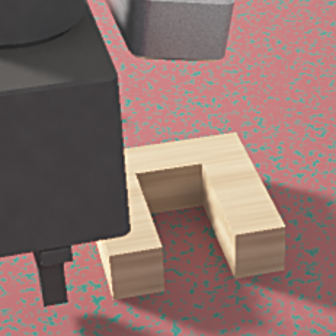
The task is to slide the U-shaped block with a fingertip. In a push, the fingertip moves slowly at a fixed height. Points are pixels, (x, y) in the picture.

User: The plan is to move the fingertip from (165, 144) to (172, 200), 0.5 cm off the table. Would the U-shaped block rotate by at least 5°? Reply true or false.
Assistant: false
